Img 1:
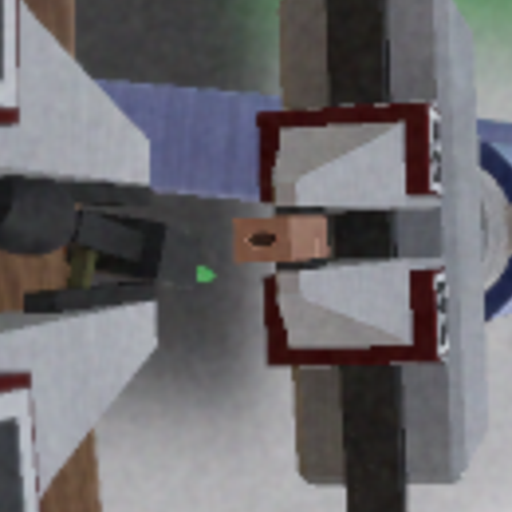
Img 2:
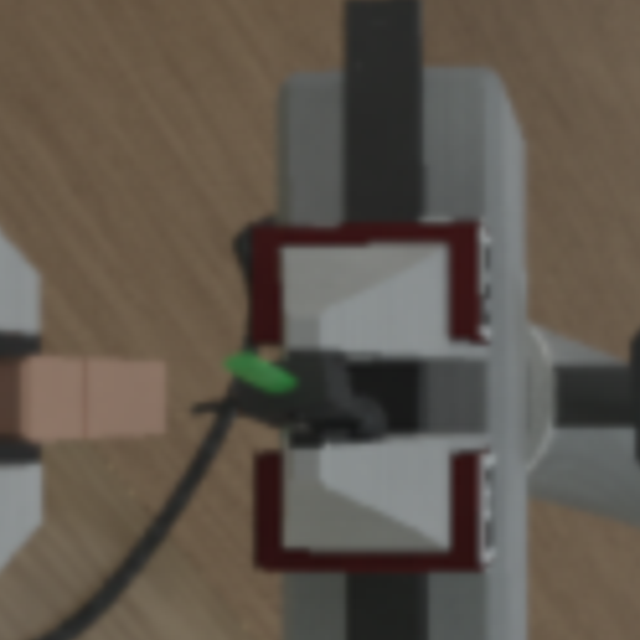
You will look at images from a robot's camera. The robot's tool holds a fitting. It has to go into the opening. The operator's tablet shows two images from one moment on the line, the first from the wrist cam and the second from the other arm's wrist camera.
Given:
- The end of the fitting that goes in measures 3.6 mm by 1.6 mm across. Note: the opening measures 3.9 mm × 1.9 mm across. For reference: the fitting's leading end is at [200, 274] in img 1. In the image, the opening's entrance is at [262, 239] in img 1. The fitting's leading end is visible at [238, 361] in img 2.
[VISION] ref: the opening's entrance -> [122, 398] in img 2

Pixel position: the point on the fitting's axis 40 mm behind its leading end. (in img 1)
[38, 217]

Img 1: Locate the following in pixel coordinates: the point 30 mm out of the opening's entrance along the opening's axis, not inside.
[191, 243]

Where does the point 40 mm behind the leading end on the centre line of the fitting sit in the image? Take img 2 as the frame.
[345, 418]

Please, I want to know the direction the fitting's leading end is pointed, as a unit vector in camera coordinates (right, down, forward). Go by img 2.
[-0.24, -0.15, -0.96]

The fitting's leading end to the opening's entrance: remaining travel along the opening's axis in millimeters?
27.4 mm

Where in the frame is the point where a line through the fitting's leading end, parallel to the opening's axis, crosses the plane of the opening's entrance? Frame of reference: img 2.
[122, 356]

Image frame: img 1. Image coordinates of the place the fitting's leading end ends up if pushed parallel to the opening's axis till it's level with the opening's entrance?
[263, 266]

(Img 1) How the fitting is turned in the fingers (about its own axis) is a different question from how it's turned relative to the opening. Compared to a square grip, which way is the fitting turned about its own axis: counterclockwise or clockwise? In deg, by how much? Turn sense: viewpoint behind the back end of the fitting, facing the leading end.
Hard to tell from this view: probably between 29 degrees clockwise and 3 degrees counterclockwise. A closer look or another angle would help.

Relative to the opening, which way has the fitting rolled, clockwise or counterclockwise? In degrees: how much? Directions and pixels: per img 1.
Unclear from this view: probably between 23 degrees clockwise and 9 degrees counterclockwise. A closer look or another angle would help.

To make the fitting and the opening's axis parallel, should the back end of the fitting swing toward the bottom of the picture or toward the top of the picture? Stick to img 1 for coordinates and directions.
Down
